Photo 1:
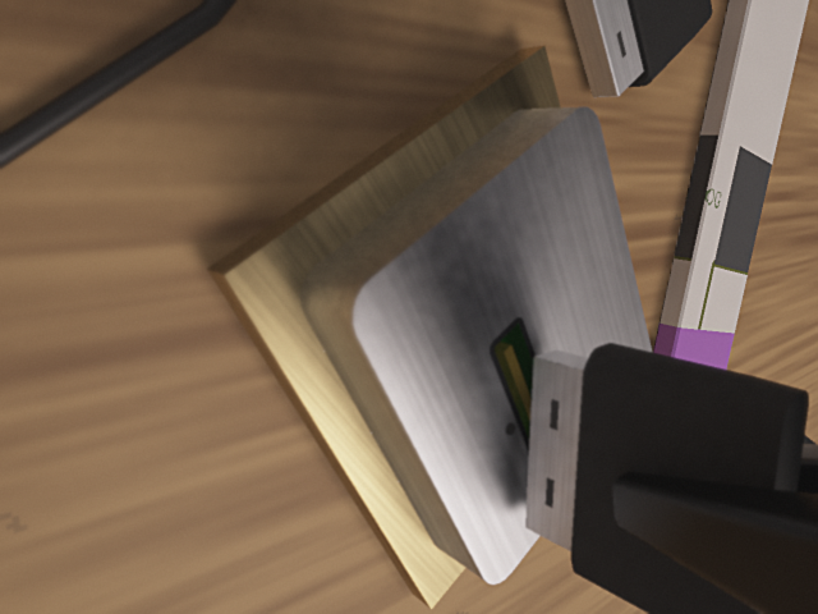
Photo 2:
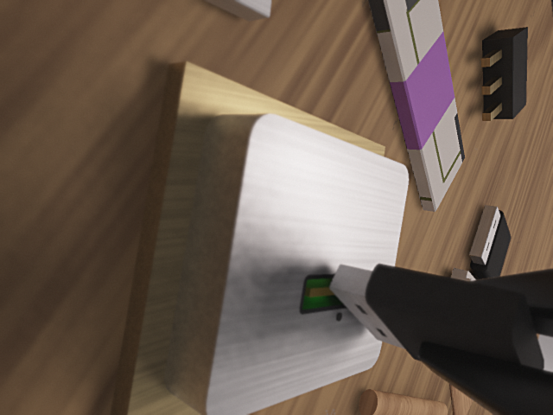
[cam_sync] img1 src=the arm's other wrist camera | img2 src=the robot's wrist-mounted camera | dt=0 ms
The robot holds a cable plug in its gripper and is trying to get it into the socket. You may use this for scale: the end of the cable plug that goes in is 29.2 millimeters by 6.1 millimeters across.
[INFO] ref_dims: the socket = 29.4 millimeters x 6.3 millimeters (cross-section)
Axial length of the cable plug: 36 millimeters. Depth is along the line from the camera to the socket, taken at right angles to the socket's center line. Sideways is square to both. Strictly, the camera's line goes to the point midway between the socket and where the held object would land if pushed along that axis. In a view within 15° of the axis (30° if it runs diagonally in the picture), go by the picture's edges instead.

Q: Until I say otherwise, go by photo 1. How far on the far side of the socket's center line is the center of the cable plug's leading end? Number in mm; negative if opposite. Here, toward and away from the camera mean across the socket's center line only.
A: 2
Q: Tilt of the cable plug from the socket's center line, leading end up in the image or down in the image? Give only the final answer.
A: Down
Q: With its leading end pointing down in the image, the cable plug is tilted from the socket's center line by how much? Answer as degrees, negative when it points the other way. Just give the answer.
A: 2
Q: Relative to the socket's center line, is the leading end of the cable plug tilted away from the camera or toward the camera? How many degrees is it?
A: Toward, 1°
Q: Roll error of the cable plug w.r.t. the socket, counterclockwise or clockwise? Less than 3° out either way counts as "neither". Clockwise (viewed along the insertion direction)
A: Clockwise
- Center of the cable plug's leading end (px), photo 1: (540, 439)
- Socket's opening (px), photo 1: (531, 403)
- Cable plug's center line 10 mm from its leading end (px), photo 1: (594, 460)
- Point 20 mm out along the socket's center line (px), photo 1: (643, 446)
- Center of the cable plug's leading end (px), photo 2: (359, 304)
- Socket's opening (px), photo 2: (342, 291)
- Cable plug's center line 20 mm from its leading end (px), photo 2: (443, 328)
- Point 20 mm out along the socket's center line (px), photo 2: (426, 317)
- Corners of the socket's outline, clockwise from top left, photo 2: (307, 279), (375, 276), (371, 300), (301, 309)
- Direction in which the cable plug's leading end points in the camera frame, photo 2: [-0.75, -0.09, 0.66]
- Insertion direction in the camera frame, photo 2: [-0.75, -0.12, 0.66]
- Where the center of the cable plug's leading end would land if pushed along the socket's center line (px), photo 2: (350, 301)
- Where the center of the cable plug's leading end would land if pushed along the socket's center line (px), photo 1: (528, 434)
